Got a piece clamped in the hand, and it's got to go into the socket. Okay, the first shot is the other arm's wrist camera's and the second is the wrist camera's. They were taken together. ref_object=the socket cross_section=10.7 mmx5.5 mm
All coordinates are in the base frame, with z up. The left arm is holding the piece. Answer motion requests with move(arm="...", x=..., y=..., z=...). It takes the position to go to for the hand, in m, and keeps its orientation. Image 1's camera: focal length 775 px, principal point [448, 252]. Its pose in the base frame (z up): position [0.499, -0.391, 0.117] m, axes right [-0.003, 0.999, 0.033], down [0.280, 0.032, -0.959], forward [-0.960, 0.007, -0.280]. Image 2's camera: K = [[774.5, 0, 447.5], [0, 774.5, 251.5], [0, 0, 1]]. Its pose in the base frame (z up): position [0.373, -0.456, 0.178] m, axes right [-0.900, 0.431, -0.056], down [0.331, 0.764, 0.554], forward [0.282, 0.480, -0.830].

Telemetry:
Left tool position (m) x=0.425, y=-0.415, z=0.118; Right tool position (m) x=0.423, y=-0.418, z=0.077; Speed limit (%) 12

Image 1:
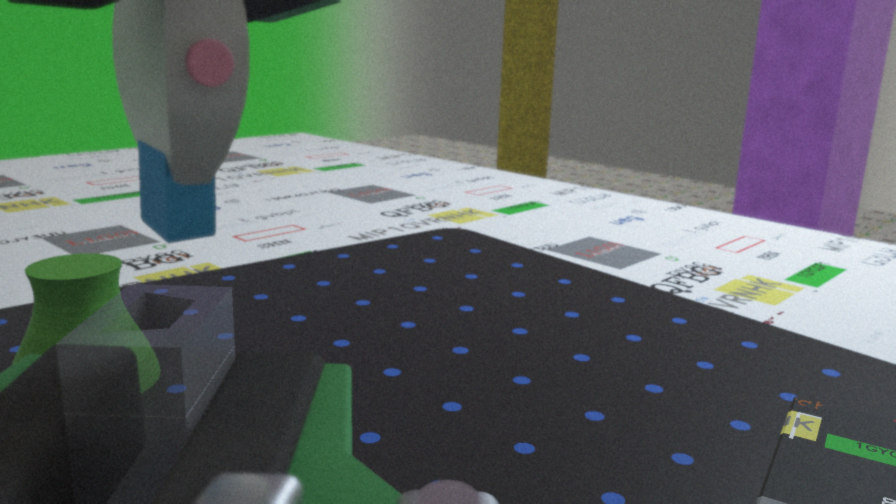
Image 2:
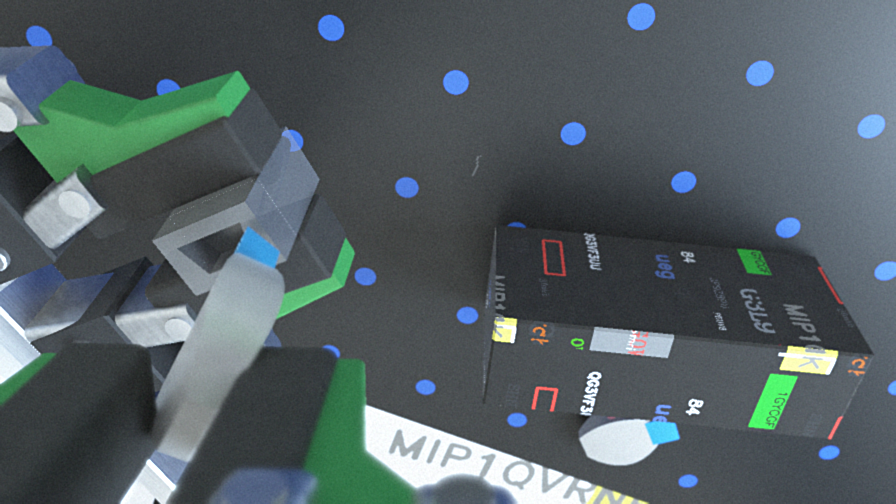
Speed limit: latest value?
12%
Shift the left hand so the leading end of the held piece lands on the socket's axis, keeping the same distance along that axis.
move(arm="left", x=0.432, y=-0.415, z=0.118)
